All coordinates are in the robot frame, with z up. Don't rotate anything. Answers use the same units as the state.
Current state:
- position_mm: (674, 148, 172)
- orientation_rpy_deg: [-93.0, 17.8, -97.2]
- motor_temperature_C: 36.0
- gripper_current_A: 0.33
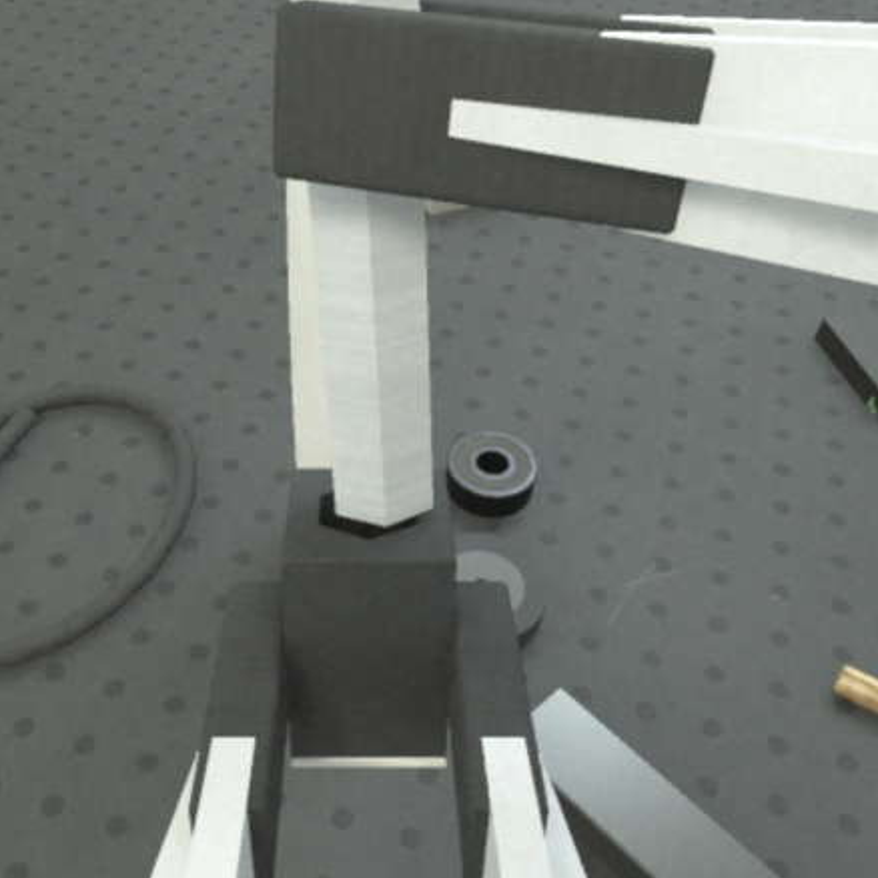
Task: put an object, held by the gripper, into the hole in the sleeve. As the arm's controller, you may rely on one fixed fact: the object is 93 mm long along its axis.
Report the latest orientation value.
[-93.0, 17.8, -97.2]
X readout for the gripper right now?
674 mm
